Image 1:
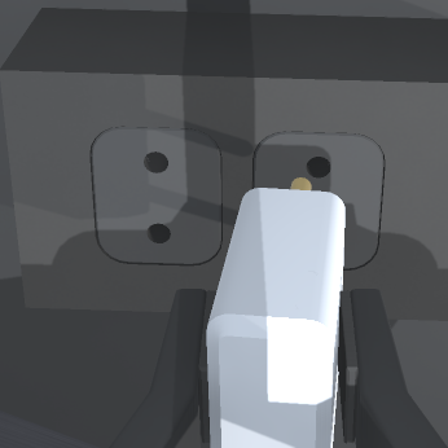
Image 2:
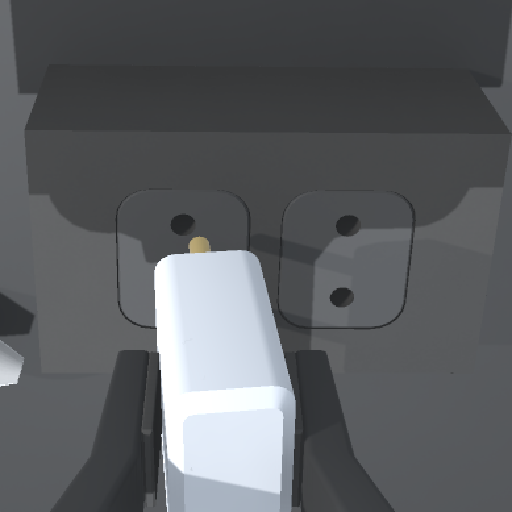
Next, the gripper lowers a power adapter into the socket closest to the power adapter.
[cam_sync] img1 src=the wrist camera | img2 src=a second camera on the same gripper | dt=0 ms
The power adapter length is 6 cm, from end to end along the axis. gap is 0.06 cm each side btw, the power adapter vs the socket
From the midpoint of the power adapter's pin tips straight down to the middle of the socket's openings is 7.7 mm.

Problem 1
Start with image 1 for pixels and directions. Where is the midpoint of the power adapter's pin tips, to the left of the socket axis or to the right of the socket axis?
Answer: left

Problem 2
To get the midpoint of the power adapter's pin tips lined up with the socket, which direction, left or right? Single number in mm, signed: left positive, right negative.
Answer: -3.6

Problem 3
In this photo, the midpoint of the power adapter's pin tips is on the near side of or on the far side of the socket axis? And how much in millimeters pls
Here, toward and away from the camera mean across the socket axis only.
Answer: near side, 0.1 mm

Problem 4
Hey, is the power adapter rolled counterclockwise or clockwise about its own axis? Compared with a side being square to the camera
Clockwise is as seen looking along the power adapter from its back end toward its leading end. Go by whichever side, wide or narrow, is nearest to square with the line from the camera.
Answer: counterclockwise

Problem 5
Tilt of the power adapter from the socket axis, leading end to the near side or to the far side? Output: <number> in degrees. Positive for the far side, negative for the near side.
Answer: 1

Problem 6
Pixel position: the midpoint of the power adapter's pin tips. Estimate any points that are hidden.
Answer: [301, 222]

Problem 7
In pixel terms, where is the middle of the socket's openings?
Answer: [317, 203]

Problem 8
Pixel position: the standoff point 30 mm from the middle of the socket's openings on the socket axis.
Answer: [319, 286]

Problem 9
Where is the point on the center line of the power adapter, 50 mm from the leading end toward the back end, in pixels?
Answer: [274, 383]

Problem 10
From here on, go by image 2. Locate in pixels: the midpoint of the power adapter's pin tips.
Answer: [199, 281]

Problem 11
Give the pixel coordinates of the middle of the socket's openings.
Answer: [183, 261]

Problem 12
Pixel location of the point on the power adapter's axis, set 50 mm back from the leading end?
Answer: [225, 451]

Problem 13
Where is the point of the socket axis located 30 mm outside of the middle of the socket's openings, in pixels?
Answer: [181, 346]

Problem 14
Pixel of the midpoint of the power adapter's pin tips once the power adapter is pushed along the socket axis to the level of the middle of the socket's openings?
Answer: [199, 261]

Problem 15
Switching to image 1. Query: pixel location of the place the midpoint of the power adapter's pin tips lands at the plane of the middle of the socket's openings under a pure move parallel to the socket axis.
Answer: [301, 203]

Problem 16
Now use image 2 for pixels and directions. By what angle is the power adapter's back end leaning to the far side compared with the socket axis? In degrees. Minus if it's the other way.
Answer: 1

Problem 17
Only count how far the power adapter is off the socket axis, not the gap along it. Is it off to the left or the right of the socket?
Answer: right

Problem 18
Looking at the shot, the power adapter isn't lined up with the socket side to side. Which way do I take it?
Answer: Left
